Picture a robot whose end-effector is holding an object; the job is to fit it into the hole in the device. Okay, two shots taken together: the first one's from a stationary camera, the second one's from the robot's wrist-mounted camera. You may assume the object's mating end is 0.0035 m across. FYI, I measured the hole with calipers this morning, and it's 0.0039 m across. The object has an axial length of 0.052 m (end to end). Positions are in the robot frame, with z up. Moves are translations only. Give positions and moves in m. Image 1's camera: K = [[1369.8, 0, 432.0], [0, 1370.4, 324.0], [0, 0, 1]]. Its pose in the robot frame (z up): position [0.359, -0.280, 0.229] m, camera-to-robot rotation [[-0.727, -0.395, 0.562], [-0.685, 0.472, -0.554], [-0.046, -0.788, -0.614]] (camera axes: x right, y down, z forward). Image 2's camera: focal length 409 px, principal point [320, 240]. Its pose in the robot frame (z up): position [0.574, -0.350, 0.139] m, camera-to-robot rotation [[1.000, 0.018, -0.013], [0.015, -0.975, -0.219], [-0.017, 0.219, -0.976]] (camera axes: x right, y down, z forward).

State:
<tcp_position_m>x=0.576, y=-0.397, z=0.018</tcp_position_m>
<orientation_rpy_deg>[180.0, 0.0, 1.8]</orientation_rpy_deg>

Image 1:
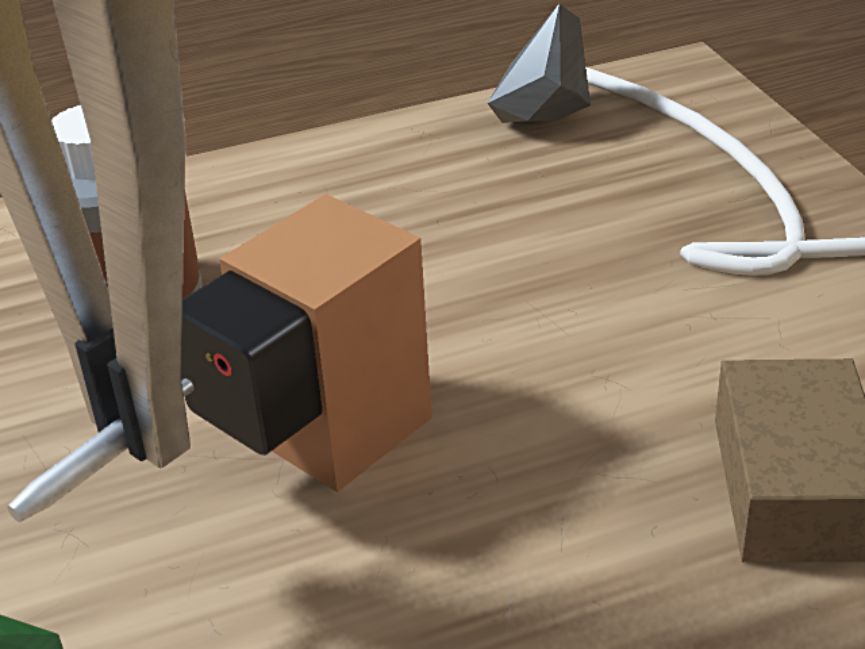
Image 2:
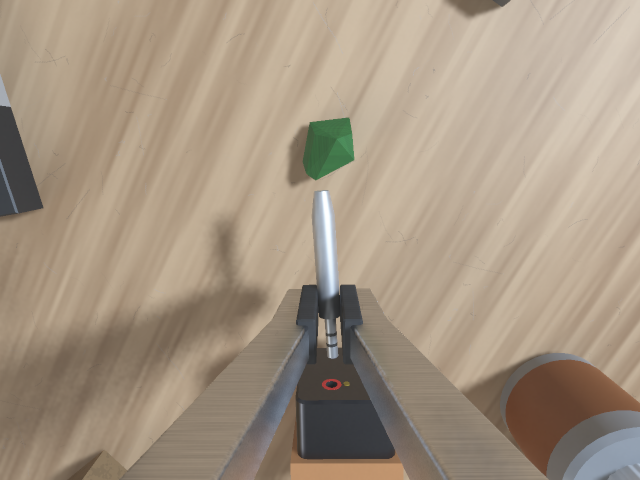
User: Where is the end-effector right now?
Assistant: x=0.576, y=-0.397, z=0.018

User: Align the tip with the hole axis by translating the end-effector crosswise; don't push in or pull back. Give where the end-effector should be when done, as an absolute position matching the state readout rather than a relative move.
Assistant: x=0.576, y=-0.397, z=0.018
